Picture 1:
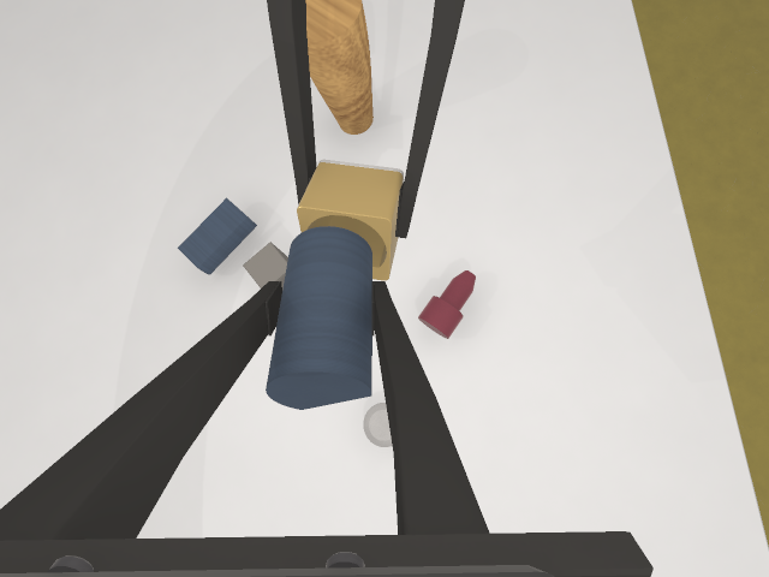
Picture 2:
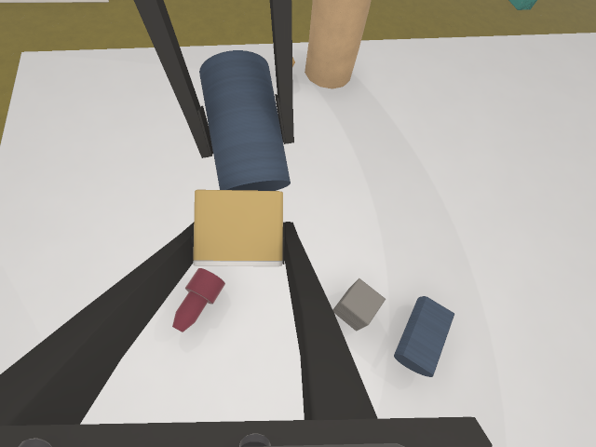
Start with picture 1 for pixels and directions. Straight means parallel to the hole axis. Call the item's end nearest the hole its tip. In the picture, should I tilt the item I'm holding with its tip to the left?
No
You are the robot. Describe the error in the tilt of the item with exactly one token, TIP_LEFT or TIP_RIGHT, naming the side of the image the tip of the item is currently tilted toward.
TIP_LEFT
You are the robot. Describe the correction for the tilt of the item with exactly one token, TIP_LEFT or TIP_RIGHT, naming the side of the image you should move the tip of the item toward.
TIP_RIGHT
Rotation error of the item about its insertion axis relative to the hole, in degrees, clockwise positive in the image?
-27
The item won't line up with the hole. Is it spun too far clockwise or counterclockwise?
It's spun 27° too far counterclockwise.
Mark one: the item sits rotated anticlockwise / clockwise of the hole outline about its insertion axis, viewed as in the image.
anticlockwise
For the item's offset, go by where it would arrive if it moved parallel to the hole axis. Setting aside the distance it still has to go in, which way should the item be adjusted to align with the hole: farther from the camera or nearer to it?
Nearer
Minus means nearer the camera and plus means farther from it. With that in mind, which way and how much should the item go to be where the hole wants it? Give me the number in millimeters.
-4.8 mm
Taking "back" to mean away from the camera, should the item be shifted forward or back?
forward
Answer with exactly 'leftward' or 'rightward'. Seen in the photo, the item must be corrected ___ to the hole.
rightward
